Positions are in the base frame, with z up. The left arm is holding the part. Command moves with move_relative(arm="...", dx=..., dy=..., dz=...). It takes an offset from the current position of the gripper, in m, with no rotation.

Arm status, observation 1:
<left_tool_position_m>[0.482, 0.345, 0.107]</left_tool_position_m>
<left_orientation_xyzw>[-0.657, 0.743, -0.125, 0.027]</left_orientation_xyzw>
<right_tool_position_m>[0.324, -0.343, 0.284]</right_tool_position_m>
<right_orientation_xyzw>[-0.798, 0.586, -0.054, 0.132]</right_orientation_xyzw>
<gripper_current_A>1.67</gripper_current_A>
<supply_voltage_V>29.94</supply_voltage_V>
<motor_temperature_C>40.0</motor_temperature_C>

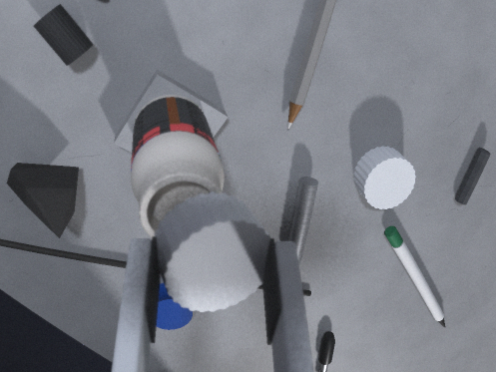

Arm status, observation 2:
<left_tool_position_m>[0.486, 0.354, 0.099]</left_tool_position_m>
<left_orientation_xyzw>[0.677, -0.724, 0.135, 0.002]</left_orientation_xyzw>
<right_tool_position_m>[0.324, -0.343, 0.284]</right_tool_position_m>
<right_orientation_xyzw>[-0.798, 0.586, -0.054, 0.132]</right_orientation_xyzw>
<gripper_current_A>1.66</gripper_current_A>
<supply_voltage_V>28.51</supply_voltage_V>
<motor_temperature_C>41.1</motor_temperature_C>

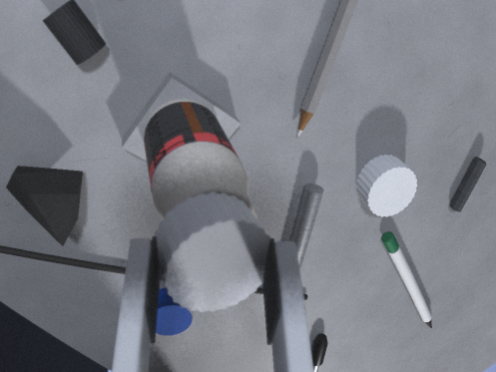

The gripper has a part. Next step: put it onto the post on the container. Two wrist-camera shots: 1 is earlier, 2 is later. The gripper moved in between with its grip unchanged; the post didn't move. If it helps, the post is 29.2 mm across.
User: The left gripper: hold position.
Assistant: move_relative(arm="left", dx=0.000, dy=0.000, dz=0.000)
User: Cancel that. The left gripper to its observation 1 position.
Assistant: move_relative(arm="left", dx=-0.004, dy=-0.009, dz=0.008)
